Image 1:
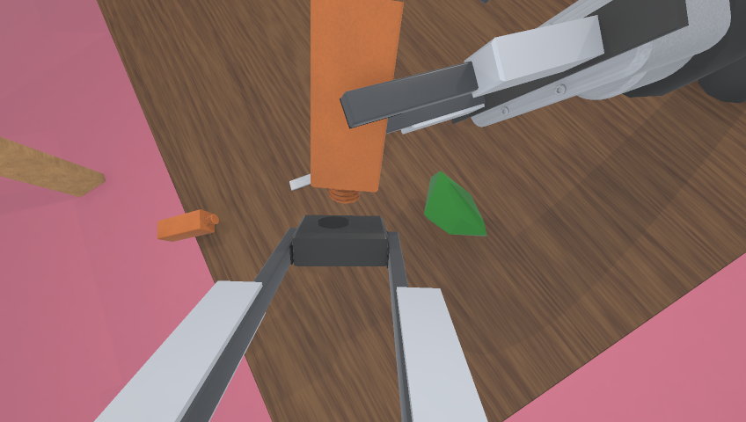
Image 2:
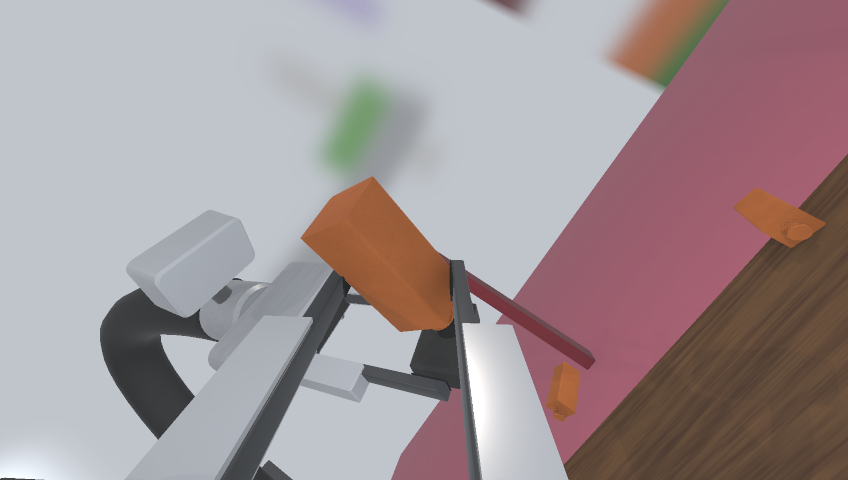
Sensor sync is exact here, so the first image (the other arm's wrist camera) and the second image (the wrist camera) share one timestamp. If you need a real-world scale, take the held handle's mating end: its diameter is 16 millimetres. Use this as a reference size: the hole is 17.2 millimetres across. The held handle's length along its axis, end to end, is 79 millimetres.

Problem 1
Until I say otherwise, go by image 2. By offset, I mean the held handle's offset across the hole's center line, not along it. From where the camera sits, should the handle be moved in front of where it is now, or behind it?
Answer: behind
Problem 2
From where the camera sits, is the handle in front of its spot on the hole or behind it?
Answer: in front
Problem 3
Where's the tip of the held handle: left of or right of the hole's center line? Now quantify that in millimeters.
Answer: Left, 2.1 mm
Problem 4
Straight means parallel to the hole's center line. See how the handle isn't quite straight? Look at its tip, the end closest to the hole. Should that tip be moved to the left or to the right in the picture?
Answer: Left
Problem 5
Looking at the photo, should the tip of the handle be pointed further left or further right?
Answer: It should be pointed further left.
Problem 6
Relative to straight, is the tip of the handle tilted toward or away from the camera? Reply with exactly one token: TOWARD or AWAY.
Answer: TOWARD
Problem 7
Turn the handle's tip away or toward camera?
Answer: away
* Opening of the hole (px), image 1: (333,222)
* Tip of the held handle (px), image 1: (344,195)
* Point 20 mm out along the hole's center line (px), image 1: (333,184)
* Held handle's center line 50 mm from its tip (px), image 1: (351,89)
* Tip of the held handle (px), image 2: (442,317)
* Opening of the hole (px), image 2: (449,325)
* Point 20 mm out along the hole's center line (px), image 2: (441,302)
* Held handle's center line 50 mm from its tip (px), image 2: (382,255)
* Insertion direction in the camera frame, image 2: [0.26, 0.76, 0.60]
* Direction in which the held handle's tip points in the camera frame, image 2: [0.55, 0.67, 0.49]
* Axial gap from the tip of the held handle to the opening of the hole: 14.3 mm
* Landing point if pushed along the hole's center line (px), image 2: (448,333)
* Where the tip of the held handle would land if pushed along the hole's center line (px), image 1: (344,221)
